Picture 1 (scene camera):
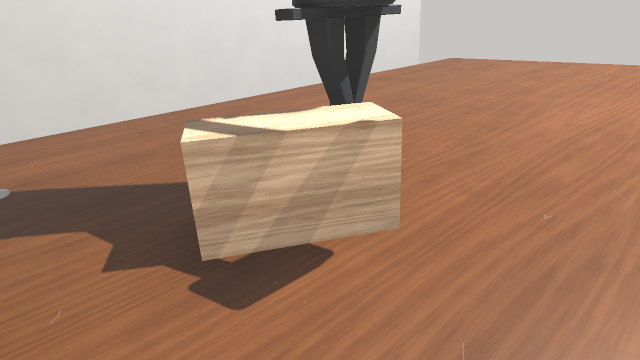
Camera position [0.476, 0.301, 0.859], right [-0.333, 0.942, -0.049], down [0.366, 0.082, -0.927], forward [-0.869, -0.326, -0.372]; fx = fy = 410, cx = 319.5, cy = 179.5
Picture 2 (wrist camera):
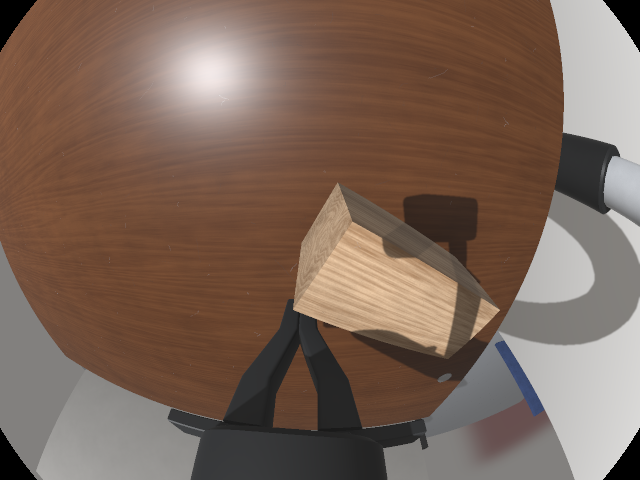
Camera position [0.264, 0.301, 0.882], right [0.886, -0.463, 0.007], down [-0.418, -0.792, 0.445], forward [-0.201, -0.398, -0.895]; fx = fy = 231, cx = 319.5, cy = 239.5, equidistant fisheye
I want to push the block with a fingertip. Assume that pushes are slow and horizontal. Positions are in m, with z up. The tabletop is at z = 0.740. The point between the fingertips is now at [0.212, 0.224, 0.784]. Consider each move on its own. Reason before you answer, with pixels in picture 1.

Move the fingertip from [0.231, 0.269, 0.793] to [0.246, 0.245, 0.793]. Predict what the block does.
Center of mass: [293, 174]
Path: [409, 127] to [365, 132]
Looking along the push, its line passes 0.001 m right of the center of mass.
That leaves almost no lever to turn it.
Answer: It slides along with almost no turn.

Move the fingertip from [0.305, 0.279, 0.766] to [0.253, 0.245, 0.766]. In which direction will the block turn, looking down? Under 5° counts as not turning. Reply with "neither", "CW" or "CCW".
Center of mass: [293, 174]
Path: [406, 225] to [363, 179]
Looking along the push, its line passes 0.041 m right of the center of mass.
Pushing on the right turns it counterclockwise.
Answer: CCW

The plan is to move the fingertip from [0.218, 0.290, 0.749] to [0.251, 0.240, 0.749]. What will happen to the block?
Center of mass: [293, 174]
Path: [443, 188] to [355, 201]
The line of the push goes through the center of mass.
That leaves almost no lever to turn it.
Answer: It slides along with almost no turn.

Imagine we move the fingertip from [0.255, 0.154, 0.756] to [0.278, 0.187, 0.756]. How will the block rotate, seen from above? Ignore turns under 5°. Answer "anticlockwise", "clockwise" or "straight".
Center of mass: [293, 174]
Path: [231, 183] to [259, 202]
Looking along the push, its line passes 0.017 m right of the center of mass.
Pushing on the right turns it counterclockwise.
Answer: anticlockwise

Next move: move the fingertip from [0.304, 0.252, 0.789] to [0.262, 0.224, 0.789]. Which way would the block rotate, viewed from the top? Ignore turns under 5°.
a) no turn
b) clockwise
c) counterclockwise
Center of mass: [293, 174]
Path: [350, 174] to [323, 144]
Looking along the push, its line passes 0.019 m right of the center of mass.
Pushing on the right turns it counterclockwise.
Answer: c

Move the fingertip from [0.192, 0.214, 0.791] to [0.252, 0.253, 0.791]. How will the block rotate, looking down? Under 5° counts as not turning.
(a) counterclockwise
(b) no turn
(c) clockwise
Center of mass: [293, 174]
Path: [342, 113] to [377, 139]
Looking along the push, its line passes 0.048 m left of the center of mass.
Pushing on the left turns it clockwise.
Answer: c
